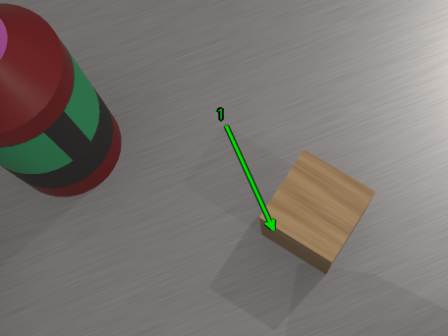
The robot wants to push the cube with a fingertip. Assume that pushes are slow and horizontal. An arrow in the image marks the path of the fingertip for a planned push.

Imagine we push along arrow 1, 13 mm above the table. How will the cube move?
It slides, and turns counterclockwise by about 30° (seen from above).
